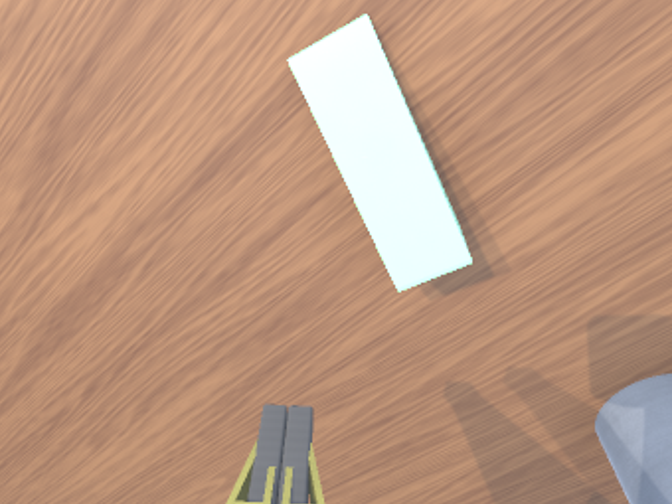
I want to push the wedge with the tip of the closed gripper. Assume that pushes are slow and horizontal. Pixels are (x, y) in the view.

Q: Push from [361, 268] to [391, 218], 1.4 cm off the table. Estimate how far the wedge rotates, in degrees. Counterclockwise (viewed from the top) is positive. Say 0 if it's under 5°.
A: 16

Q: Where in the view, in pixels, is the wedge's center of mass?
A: [396, 187]

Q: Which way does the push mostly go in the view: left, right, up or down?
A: up
